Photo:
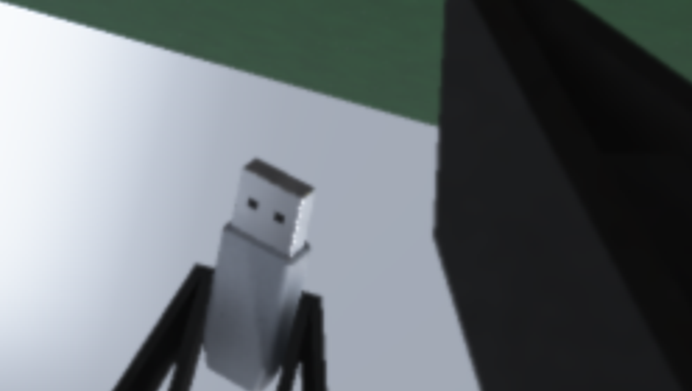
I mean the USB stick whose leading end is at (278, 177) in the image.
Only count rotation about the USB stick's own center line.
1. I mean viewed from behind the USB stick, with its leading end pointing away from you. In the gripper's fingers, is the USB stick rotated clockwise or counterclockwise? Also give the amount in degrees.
counterclockwise, 23°

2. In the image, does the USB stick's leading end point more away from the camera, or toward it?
toward

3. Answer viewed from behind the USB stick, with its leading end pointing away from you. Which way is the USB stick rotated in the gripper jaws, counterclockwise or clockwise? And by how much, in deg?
counterclockwise, 23°
